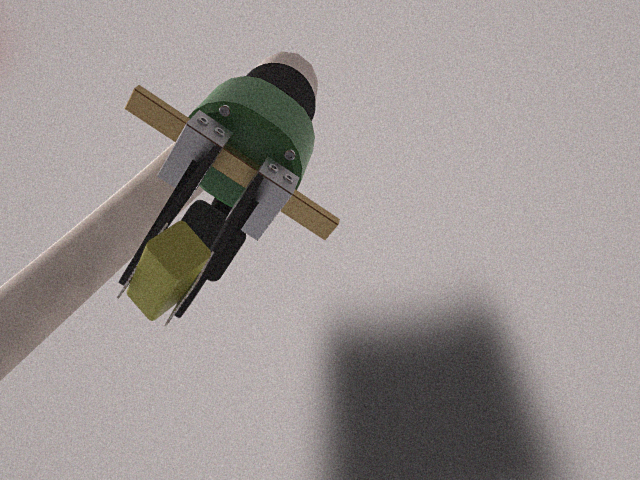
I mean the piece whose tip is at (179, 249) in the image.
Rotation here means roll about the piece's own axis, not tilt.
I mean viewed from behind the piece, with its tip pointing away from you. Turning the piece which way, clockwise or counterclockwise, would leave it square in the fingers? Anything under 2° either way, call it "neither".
Clockwise
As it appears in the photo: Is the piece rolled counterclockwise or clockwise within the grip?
Clockwise
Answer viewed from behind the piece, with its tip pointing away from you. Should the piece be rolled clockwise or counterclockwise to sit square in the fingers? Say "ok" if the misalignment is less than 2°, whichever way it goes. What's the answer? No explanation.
Clockwise
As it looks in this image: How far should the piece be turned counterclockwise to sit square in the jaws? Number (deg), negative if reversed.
20
